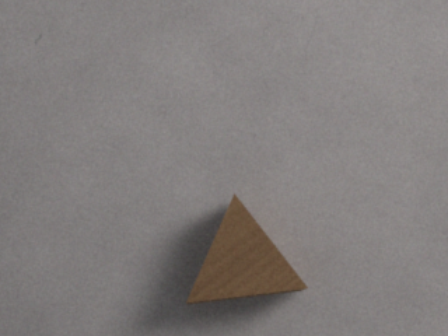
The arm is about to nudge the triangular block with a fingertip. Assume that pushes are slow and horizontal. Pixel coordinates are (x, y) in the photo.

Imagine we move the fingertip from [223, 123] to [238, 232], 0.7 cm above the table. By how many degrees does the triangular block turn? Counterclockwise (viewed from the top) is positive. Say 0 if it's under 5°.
0
